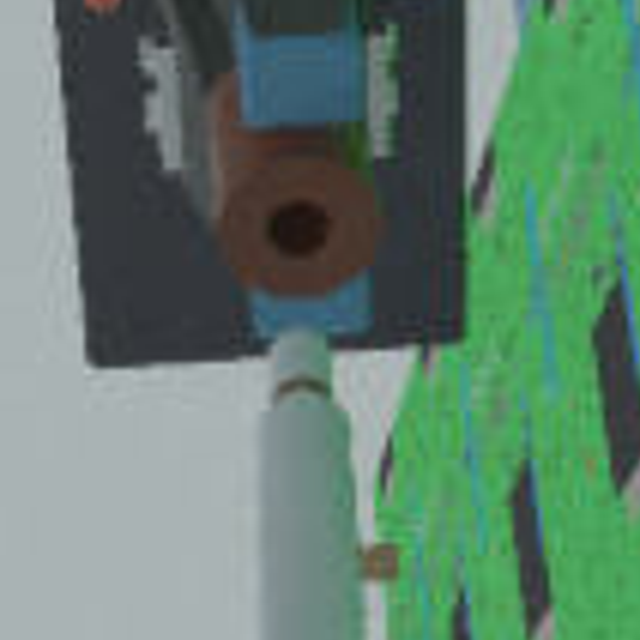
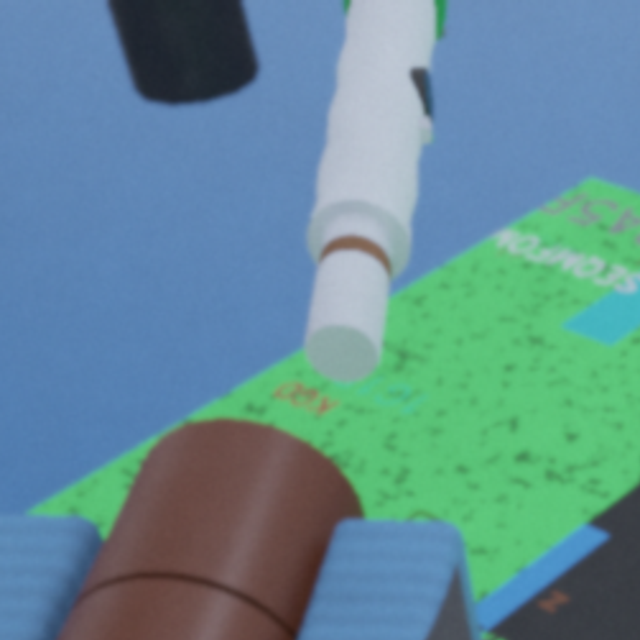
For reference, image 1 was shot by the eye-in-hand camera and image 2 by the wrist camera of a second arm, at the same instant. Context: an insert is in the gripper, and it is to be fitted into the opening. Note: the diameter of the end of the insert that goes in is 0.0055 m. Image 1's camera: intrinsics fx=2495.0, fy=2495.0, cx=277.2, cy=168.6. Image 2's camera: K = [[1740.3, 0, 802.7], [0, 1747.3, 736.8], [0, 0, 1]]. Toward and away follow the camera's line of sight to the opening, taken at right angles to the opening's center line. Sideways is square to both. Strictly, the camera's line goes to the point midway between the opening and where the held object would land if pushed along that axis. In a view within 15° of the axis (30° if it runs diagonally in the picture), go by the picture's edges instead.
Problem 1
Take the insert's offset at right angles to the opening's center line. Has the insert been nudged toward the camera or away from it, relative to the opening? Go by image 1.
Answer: Away from it

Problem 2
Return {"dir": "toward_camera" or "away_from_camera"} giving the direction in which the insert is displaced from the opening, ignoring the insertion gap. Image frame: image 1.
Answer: {"dir": "away_from_camera"}

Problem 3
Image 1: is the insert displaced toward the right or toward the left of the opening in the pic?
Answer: toward the left

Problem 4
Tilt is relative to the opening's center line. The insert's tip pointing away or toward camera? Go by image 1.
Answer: away

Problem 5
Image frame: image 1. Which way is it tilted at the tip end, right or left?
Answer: right

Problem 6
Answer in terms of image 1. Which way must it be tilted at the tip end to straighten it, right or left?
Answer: left

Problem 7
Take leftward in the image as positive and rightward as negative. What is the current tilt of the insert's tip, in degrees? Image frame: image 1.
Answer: -2°
